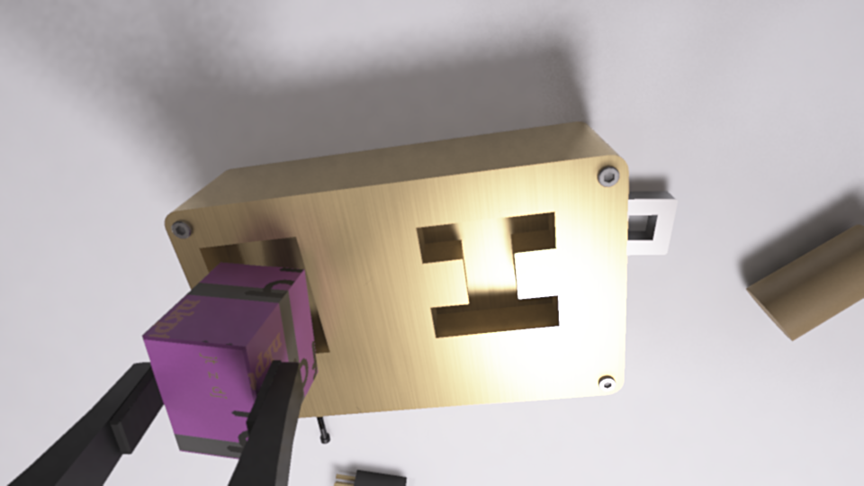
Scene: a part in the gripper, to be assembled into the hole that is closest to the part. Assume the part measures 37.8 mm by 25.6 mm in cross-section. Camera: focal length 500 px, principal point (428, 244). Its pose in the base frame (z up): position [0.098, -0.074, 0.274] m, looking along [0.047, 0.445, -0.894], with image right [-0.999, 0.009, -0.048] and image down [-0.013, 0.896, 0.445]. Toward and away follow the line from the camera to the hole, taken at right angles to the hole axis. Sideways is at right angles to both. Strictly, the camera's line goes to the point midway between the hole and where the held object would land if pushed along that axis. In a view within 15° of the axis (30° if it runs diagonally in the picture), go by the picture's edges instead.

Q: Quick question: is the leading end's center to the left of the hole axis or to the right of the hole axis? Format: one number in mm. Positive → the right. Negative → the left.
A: 3.6
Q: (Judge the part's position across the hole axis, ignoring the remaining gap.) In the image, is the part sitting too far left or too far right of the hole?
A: Right
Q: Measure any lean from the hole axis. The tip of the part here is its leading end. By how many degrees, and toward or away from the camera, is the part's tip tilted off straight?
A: 4 degrees, toward the camera.
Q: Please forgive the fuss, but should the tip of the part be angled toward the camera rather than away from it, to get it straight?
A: No
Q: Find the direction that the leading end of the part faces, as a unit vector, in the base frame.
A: [-0.11, -0.01, -0.99]
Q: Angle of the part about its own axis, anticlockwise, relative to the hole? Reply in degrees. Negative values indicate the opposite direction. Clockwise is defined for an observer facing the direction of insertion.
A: -9
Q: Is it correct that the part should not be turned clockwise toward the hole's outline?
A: Yes
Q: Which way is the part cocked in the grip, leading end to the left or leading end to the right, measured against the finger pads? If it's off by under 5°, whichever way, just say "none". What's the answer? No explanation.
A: Right
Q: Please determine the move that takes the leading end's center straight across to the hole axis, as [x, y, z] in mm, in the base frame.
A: [2.3, -3.1, 0.0]
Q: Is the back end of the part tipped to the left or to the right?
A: left
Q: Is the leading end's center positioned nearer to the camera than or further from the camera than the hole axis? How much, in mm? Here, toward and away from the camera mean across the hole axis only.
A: Further, 1.4 mm
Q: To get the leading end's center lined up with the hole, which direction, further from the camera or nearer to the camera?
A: Nearer
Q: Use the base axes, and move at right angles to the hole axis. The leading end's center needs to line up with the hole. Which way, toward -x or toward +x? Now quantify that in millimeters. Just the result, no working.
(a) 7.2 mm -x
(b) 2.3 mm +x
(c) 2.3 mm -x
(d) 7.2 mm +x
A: b
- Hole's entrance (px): (267, 302)
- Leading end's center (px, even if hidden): (272, 318)
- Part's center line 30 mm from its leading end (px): (221, 387)
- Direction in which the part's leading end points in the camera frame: [0.16, -0.45, 0.88]
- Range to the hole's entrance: 16.4 cm
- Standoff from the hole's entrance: 3.9 mm
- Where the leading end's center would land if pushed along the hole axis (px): (276, 311)
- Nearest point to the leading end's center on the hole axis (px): (263, 309)
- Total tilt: 6°
